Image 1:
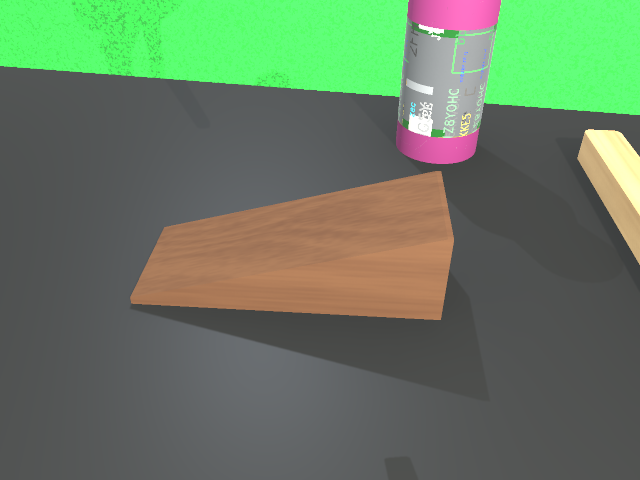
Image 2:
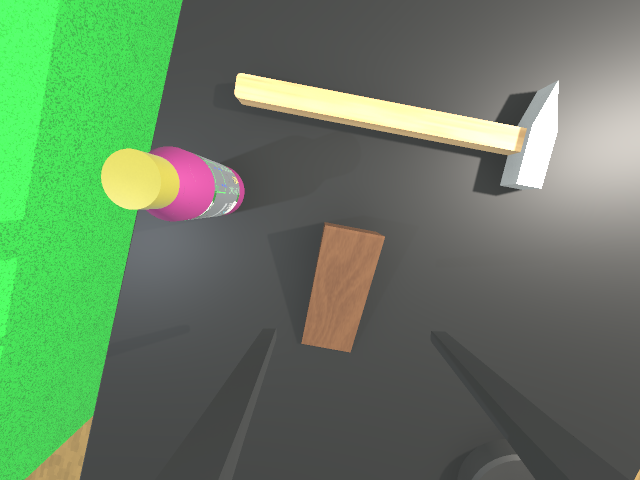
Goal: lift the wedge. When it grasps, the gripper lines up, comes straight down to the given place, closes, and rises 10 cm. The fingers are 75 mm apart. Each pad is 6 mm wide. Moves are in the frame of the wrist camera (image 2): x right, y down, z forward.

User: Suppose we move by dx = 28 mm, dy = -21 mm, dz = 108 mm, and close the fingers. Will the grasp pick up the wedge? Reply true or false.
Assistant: false

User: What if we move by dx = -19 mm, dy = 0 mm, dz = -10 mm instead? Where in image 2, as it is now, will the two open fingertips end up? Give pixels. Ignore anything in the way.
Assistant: (229, 340) and (396, 342)

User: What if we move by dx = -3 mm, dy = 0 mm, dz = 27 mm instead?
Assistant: (277, 317) and (406, 319)
